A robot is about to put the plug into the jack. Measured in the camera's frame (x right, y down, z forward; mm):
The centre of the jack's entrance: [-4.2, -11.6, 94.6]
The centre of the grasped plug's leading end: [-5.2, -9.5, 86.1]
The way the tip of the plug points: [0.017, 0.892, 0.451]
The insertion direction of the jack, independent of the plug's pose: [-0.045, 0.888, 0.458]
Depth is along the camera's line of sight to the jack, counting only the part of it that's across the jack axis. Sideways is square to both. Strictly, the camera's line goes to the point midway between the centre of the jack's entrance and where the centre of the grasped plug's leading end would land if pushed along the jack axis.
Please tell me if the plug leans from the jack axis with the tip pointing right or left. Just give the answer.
right
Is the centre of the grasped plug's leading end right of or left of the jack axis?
left
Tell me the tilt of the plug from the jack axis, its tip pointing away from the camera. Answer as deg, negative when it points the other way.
-1
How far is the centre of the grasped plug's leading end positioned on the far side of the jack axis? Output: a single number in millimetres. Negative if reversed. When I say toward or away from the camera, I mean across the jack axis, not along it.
-8.5
